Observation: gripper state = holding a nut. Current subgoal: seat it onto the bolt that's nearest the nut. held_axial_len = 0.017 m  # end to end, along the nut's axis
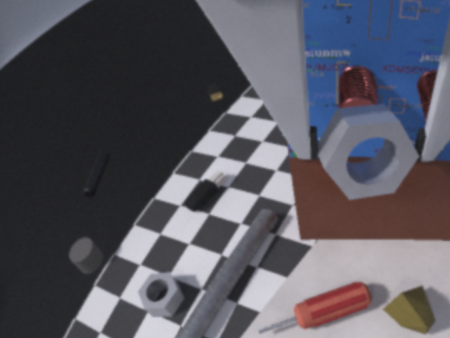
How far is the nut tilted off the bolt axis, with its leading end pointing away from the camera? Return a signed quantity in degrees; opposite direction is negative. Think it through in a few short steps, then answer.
Leading end at (360, 141)
10 mm back along its center line: (367, 153)
If it were straight, that would be at (361, 158)
The difference has a component of 3.7 px closer to the camera
At about 1.87 px/mm, that's 3.7 / 1.87 = 2.0 mm
Its tail end leans asin(2.0 / 10) = 12° that way, so its leading end points farther from the camera
Answer: +12
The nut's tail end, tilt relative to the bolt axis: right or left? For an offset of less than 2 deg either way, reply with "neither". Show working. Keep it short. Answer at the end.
Leading end at (360, 141)
10 mm back along its center line: (367, 153)
If it were straight, that would be at (361, 158)
The difference has a component of 6.9 px right
At about 2.61 px/mm, that's 6.9 / 2.61 = 2.6 mm
Its tail end leans asin(2.6 / 10) = 15° that way, so its leading end points left
Answer: Right
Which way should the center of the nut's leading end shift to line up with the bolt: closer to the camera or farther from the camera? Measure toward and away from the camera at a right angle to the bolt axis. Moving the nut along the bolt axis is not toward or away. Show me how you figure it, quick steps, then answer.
Leading end at (360, 141), bolt at (358, 113)
Gap along the axis ≈ 33.7 mm
Pushed straight on, it lands at (357, 95)
Its miss has a component of 17.9 px closer to the camera
Scale that way ≈ 1.66 px/mm
Offset = 17.9 / 1.66 = 10.8 mm
Answer: Farther
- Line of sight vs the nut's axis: 32 deg
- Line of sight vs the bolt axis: 37 deg
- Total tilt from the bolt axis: 19 deg
